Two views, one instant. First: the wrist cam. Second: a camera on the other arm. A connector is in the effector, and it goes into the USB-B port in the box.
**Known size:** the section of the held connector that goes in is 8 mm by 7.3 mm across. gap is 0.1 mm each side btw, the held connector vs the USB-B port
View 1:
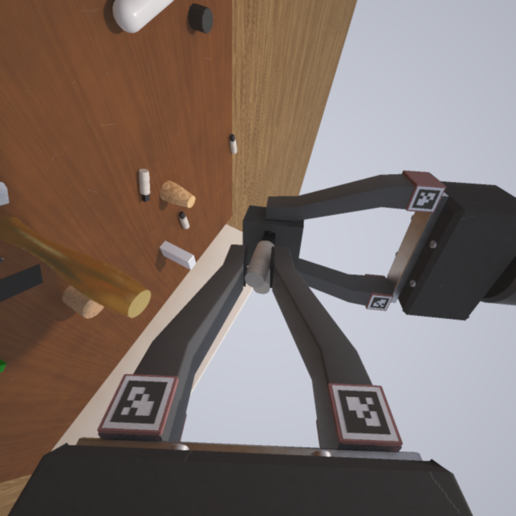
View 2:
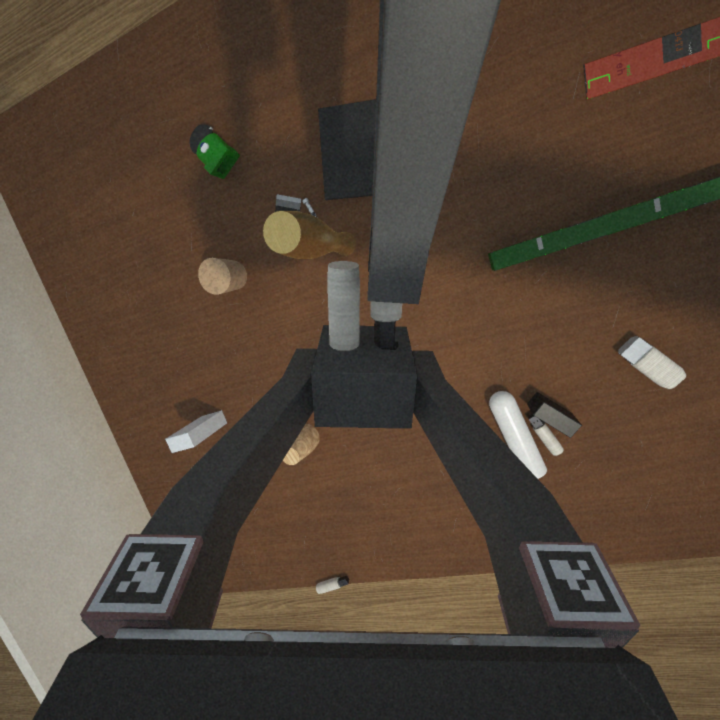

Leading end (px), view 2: [384, 344]
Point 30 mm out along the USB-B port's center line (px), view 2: [392, 273]
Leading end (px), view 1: [269, 238]
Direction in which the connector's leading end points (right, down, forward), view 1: [0.22, -0.59, 0.78]
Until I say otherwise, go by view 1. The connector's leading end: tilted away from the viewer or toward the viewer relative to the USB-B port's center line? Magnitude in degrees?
Toward, 1°
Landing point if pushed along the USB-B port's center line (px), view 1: [269, 238]
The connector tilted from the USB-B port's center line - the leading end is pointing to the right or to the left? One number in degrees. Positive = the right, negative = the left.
4
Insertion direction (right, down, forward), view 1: [0.16, -0.59, 0.79]
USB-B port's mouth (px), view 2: [388, 345]
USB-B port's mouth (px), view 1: [269, 236]
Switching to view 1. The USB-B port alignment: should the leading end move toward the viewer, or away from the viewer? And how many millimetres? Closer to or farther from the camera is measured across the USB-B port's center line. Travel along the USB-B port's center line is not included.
Toward, 1.6 mm
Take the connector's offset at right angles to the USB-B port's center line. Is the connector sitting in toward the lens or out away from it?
out
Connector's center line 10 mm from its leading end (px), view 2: [385, 321]
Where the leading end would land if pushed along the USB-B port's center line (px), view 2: [384, 345]
